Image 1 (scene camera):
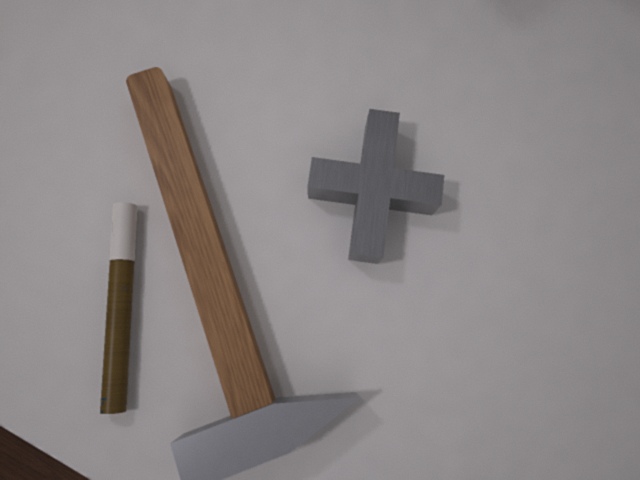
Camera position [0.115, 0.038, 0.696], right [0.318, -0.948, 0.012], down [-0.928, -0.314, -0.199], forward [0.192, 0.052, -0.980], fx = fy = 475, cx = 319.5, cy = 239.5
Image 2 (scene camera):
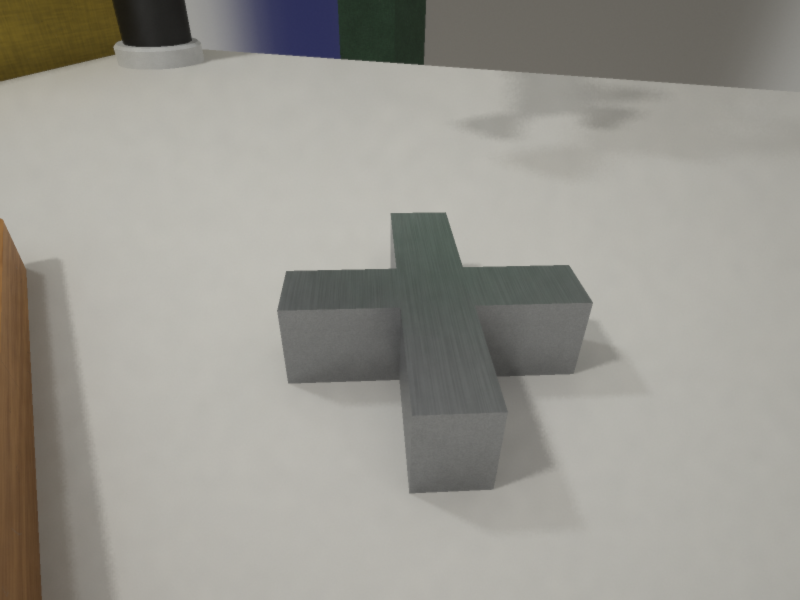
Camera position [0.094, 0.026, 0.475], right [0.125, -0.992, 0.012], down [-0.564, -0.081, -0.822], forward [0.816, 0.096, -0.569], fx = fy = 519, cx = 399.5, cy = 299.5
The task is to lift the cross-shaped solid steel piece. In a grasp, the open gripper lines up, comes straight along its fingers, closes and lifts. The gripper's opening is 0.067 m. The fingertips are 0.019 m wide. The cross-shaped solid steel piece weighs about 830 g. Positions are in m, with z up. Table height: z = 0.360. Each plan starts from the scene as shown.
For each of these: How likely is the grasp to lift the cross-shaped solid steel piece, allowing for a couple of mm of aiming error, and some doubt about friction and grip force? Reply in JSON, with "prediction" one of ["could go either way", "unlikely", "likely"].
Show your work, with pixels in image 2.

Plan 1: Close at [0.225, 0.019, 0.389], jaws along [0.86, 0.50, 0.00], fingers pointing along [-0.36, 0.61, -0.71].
Open fingertips: [426, 241] and [541, 360]
Their height above the table: 0.029 m
Way in: a finger hits the cross-shaped solid steel piece at [450, 228].
Answer: {"prediction": "unlikely"}

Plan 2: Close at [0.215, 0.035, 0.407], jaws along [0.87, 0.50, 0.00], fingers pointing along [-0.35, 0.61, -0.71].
Open fingertips: [377, 203] and [487, 323]
Their height above the table: 0.047 m
Way in: clear.
Between the pads: nothing. They close 0.017 m short of it.
Answer: {"prediction": "unlikely"}
